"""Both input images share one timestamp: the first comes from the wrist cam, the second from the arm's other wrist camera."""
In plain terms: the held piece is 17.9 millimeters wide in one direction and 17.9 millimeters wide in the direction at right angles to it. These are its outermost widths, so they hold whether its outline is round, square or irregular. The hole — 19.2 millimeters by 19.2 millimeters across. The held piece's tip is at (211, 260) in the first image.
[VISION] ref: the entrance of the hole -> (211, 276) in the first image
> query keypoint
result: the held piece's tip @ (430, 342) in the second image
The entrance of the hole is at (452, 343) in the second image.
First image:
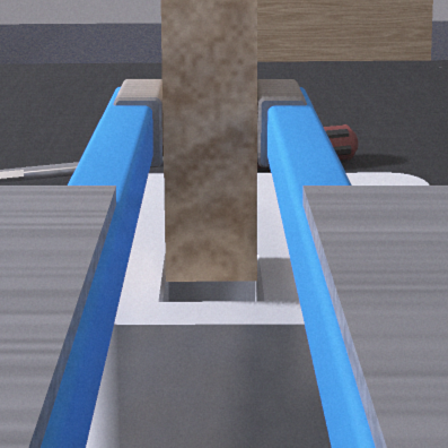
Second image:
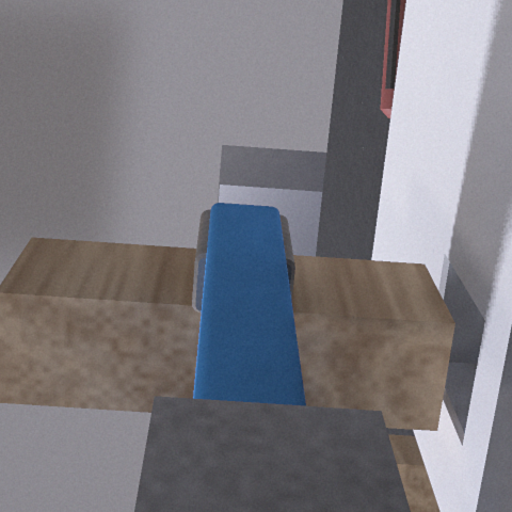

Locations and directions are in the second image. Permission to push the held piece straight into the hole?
Yes. It's lined up and straight, so guide it straight in.
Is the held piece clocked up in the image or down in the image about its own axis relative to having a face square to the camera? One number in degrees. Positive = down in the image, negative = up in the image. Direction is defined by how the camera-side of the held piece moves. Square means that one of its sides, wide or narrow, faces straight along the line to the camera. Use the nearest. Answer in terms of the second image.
32
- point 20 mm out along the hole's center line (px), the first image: (211, 183)
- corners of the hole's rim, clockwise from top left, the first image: (168, 255), (255, 254), (260, 299), (162, 299)
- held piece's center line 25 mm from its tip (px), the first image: (210, 143)
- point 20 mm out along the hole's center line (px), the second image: (326, 335)
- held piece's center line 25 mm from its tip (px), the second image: (271, 332)
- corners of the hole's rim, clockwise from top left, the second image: (445, 259), (482, 322), (461, 438), (428, 360)
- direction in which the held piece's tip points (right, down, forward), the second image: [1.00, 0.07, 0.01]
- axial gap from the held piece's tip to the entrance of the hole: 4 mm
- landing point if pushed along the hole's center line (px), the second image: (453, 344)
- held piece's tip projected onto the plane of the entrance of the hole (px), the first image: (211, 276)
